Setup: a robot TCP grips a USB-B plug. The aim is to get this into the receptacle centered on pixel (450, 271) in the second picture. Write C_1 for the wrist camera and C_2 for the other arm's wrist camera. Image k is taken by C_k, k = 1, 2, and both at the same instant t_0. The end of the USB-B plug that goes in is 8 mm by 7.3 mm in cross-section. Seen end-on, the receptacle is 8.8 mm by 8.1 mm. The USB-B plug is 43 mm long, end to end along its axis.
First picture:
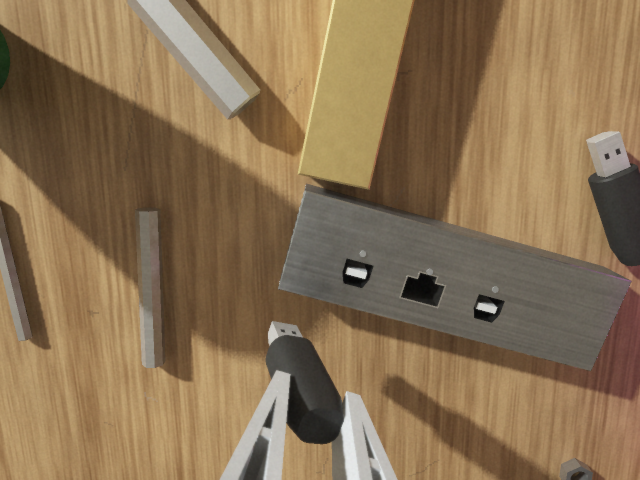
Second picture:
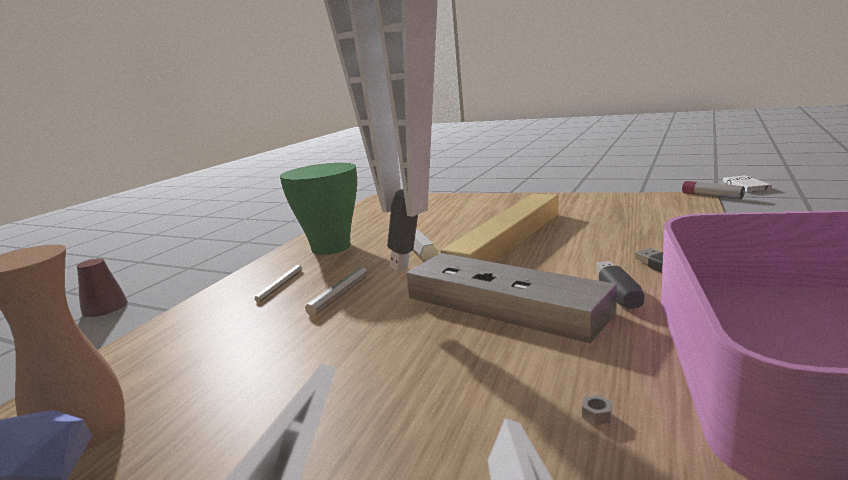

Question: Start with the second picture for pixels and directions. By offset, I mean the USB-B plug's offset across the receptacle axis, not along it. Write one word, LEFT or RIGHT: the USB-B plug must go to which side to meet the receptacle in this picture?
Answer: RIGHT
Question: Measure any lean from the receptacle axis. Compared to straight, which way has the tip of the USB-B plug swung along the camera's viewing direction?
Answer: Away from the camera
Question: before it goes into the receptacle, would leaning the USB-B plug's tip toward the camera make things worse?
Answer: no
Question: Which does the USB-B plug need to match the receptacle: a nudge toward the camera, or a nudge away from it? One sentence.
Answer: It needs a nudge away from the camera.
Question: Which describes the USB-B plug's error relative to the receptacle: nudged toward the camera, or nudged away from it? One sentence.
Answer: It's nudged toward the camera.
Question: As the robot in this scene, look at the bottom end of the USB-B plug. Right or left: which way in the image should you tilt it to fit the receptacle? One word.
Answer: right
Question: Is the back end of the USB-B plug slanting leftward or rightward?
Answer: It slants rightward.
